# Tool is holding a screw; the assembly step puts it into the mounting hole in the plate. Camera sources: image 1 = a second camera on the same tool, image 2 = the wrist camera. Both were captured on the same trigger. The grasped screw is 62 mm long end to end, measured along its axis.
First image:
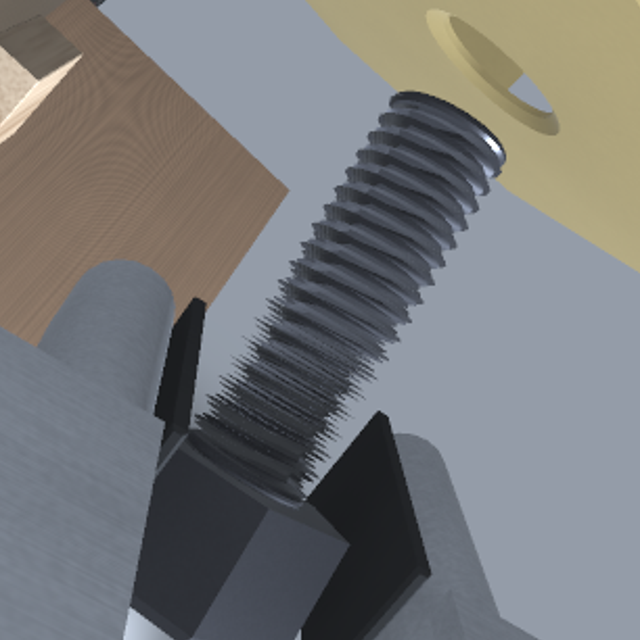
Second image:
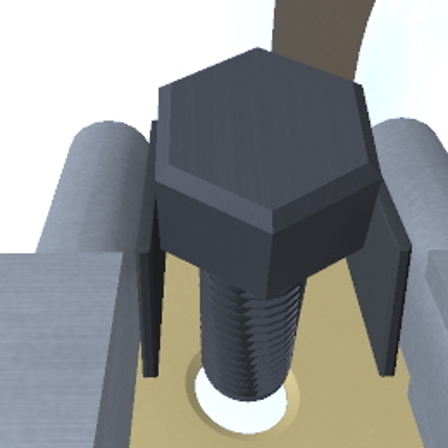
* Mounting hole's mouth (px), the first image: (491, 73)
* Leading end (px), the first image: (450, 127)
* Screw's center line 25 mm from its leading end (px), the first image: (341, 305)
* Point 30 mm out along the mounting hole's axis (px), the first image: (316, 256)
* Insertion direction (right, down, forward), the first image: [0.69, -0.72, -0.03]
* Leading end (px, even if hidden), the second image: (245, 359)
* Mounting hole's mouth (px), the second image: (242, 386)
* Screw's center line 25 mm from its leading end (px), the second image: (251, 287)
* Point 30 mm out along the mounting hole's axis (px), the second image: (277, 274)
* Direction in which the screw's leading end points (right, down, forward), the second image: [0.02, 0.67, 0.74]
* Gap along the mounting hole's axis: 7.8 mm
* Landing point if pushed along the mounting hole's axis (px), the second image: (237, 386)
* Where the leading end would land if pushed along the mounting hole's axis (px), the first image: (496, 79)
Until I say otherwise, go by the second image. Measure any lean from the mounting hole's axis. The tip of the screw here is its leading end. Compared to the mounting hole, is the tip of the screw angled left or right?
Right.
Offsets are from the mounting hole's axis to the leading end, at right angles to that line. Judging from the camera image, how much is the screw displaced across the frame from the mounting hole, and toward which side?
0.8 mm toward the left
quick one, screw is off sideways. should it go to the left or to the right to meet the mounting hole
to the right
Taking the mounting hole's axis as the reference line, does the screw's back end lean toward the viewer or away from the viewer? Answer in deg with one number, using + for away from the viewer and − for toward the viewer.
-14
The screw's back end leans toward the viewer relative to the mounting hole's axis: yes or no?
Yes
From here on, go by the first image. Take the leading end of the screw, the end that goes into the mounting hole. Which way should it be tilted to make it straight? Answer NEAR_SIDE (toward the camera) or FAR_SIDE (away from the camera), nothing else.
NEAR_SIDE
